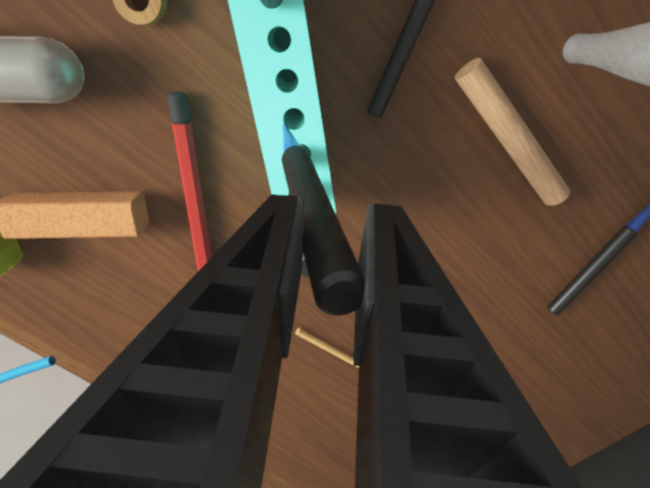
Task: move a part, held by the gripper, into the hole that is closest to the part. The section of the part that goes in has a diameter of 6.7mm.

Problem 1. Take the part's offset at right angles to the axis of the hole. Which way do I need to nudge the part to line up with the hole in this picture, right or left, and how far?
Right, 3.5 mm
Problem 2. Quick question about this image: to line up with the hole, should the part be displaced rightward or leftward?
It should be displaced rightward.
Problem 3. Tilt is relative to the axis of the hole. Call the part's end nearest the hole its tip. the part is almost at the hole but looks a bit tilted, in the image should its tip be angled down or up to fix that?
its tip should be angled down.
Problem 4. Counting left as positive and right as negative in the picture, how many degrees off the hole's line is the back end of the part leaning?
-6°
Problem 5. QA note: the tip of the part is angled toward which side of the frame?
Left
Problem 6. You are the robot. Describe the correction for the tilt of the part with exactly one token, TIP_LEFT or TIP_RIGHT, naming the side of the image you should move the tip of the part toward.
TIP_RIGHT
